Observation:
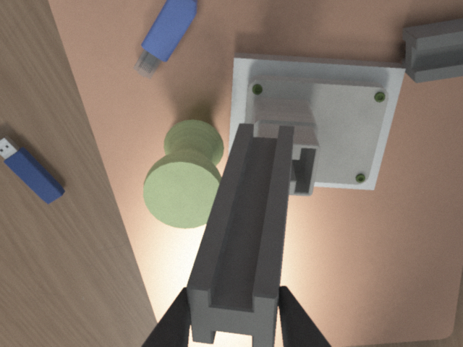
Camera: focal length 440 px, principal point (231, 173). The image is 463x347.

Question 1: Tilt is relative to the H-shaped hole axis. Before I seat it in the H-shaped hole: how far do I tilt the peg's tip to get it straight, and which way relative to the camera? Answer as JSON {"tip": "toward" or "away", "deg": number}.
{"tip": "away", "deg": 2}
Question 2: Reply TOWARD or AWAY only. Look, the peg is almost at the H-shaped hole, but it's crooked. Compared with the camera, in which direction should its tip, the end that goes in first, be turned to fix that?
AWAY
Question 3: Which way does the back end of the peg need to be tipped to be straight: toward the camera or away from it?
The back end needs to be tipped toward the camera.
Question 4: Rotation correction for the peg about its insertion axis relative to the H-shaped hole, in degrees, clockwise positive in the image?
+4
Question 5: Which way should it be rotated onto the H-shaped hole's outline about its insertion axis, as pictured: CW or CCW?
CW
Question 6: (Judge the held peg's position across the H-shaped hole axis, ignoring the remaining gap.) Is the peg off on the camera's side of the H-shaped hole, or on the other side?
the camera's side
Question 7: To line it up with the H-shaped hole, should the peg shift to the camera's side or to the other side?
the other side
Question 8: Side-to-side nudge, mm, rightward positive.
8 mm
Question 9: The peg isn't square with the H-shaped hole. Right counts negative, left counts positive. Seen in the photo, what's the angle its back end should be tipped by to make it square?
-8°
